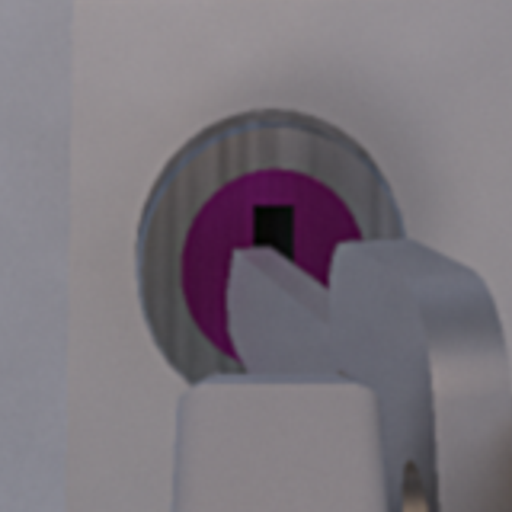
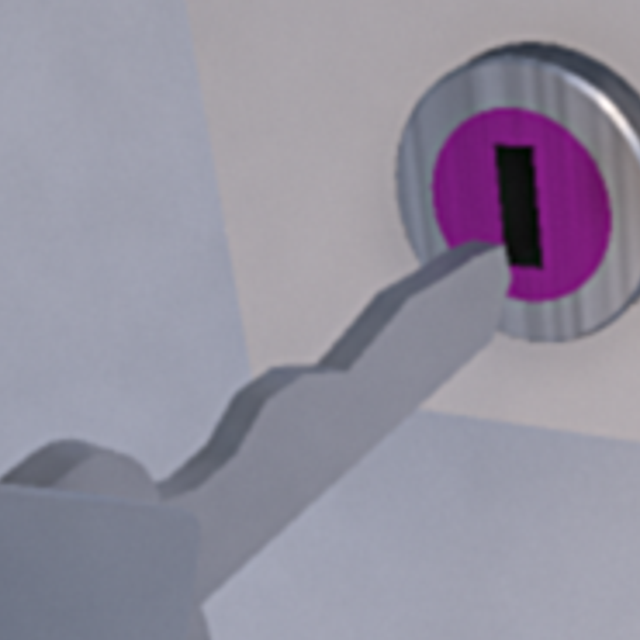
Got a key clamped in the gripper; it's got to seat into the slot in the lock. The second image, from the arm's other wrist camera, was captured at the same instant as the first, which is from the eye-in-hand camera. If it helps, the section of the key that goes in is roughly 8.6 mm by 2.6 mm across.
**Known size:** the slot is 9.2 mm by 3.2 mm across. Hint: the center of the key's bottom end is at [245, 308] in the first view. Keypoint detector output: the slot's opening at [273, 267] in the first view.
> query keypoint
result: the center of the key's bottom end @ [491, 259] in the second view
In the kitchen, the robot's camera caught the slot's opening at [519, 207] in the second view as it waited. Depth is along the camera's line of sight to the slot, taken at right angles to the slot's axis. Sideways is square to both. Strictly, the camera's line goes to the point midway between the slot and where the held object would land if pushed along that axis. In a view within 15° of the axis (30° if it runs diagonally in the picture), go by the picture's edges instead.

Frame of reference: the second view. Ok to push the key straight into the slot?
No. Swing the key's back end 3 degrees toward the top of the picture and 12 degrees to the near side, pivoting on its tip. Move the key 1.8 mm toward the top of the picture and 2.1 mm to the far side. Then push it straight in.
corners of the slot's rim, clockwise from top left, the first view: [253, 204], [294, 203], [294, 329], [253, 331]
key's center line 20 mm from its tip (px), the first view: [309, 369]
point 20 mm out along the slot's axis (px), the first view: [296, 376]
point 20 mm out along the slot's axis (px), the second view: [369, 314]
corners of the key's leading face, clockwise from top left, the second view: [472, 240], [503, 245], [510, 278], [480, 273]
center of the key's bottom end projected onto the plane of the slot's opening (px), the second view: [553, 213]
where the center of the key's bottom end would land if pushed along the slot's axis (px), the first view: [238, 263]

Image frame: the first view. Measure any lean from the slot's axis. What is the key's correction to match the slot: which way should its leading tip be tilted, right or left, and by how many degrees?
Right, 10 degrees

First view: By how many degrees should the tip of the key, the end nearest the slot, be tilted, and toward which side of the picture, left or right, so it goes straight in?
10° to the right
